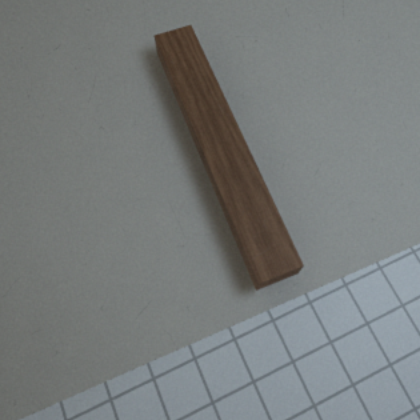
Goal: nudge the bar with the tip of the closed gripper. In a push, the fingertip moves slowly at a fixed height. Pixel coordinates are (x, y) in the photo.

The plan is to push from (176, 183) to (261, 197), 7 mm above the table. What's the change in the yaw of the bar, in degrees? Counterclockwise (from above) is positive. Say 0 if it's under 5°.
19
